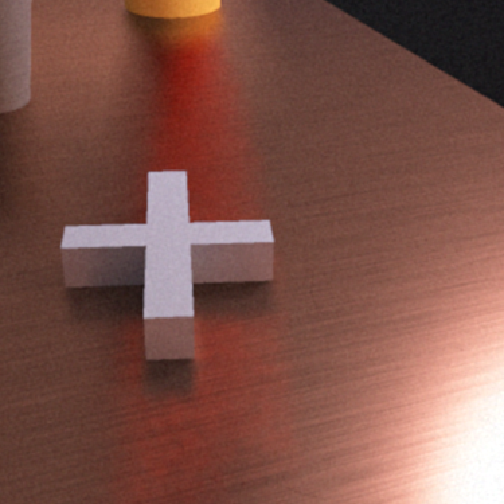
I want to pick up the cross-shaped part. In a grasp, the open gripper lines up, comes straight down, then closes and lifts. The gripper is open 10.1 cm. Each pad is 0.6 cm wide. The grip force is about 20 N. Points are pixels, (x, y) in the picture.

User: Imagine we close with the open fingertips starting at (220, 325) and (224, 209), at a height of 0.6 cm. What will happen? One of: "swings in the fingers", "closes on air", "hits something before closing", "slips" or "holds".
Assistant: holds
